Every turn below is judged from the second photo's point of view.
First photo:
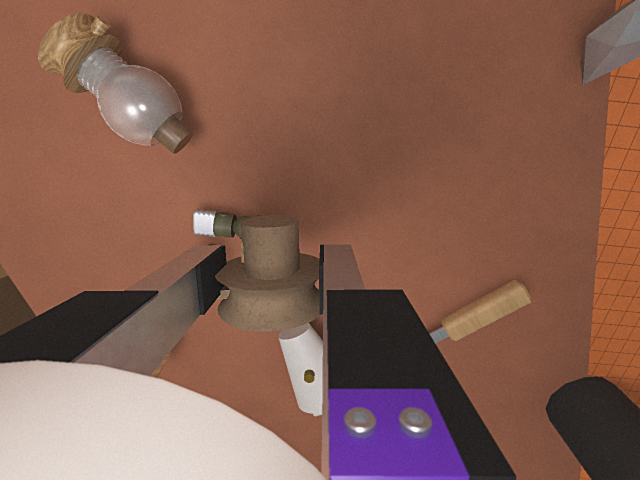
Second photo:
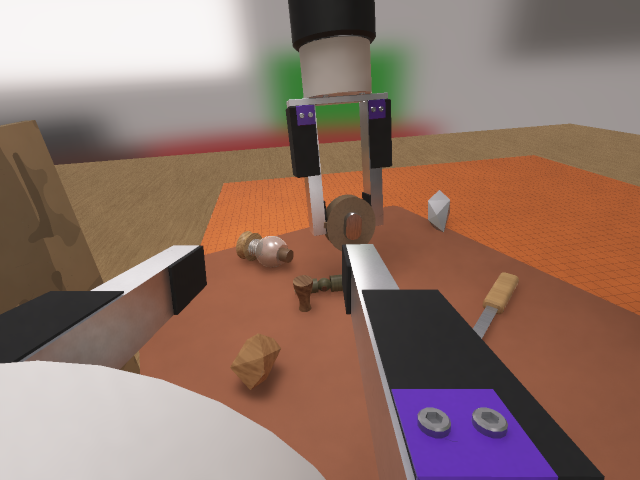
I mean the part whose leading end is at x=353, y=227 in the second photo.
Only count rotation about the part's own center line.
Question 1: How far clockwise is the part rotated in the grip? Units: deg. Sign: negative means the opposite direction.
7
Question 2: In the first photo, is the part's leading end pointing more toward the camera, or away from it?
Away
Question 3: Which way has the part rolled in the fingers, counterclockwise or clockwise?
Clockwise
